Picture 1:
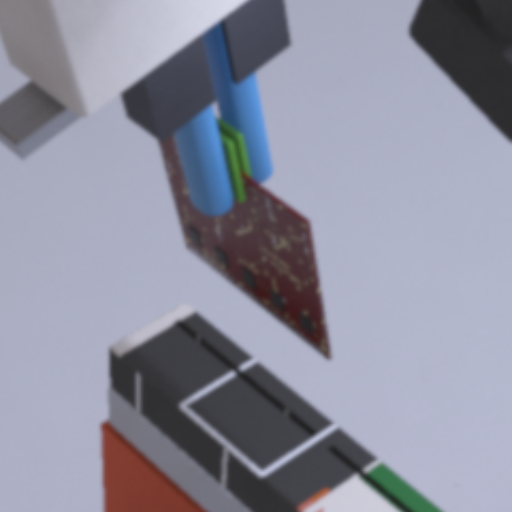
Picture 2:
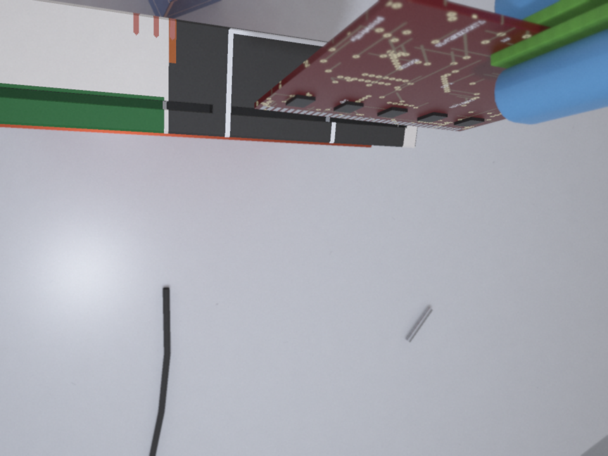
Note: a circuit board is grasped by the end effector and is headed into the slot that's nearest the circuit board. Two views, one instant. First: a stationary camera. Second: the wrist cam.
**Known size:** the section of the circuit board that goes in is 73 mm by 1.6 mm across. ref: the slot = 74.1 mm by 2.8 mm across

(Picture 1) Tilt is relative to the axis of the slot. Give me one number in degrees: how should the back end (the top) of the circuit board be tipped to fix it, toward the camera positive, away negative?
-8.3°
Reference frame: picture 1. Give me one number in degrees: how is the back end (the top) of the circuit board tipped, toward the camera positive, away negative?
+8.3°
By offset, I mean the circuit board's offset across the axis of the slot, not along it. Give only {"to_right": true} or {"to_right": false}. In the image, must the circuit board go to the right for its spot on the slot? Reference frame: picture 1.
{"to_right": false}
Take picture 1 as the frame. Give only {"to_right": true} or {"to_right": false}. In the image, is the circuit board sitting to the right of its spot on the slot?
{"to_right": true}
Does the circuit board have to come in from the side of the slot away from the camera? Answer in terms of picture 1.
No
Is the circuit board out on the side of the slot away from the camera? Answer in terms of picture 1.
No
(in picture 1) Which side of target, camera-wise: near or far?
Near.
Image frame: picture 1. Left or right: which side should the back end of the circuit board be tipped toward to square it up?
Right
